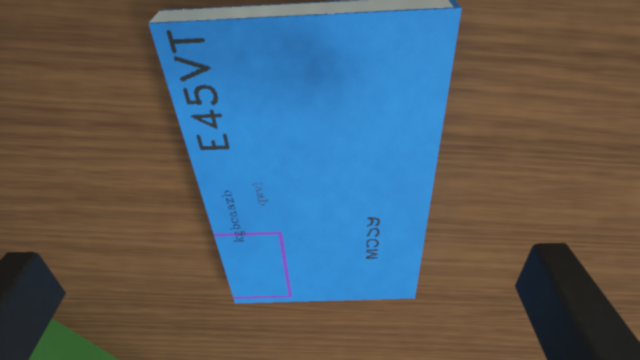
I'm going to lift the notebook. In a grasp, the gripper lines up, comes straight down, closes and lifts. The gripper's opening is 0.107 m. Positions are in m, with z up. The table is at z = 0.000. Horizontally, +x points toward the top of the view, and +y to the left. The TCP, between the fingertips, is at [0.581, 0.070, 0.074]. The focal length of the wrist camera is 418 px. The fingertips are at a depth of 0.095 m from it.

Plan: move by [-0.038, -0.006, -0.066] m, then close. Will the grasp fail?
No
